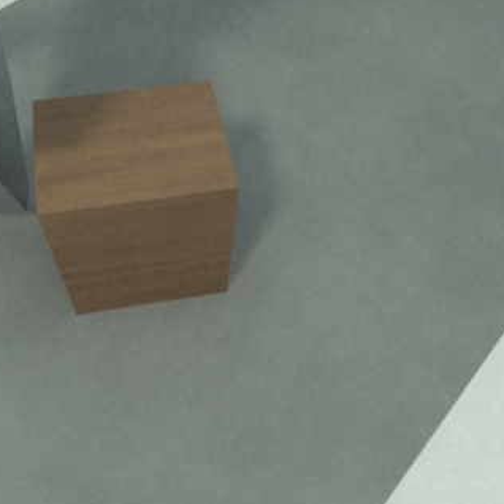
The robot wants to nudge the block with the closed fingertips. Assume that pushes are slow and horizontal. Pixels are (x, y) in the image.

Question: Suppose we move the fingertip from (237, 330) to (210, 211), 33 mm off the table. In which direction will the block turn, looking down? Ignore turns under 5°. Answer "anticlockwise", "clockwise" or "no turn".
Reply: anticlockwise
